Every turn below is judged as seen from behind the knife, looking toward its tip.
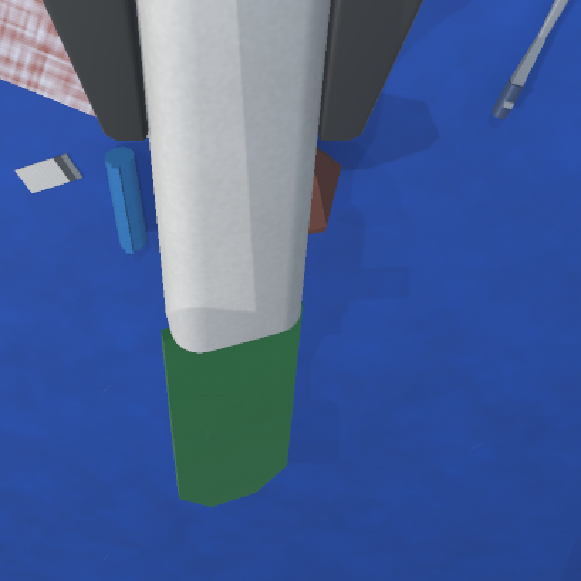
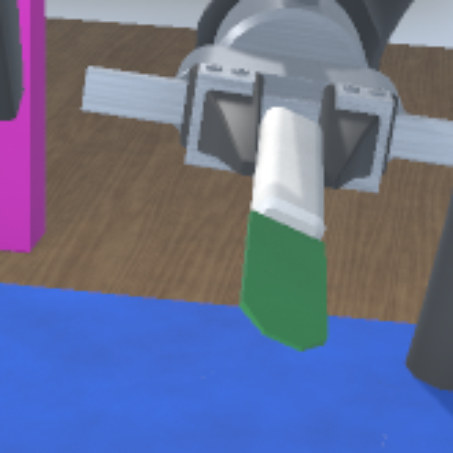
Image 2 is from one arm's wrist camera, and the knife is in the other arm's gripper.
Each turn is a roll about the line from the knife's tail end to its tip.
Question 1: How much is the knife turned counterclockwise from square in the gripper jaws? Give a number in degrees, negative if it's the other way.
+17
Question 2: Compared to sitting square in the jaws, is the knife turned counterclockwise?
yes
